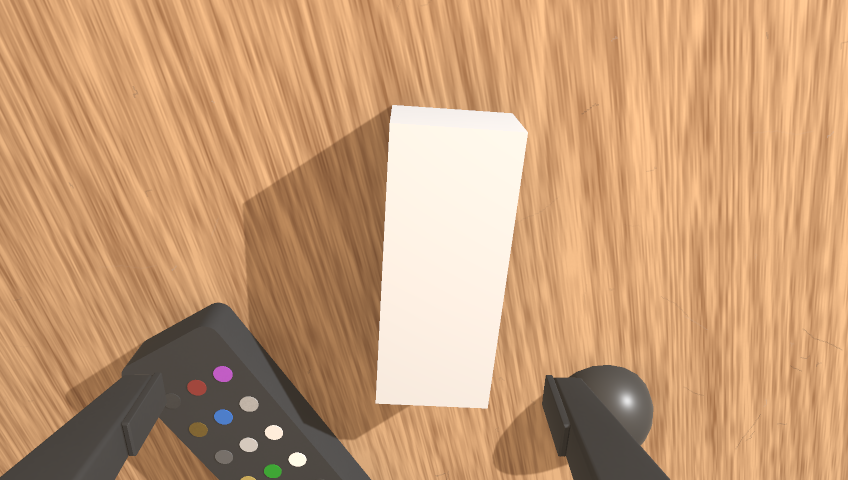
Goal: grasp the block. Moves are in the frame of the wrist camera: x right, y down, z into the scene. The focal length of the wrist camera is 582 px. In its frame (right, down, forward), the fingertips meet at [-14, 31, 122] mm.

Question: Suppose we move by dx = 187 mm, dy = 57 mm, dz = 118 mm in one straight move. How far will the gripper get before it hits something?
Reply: All the way
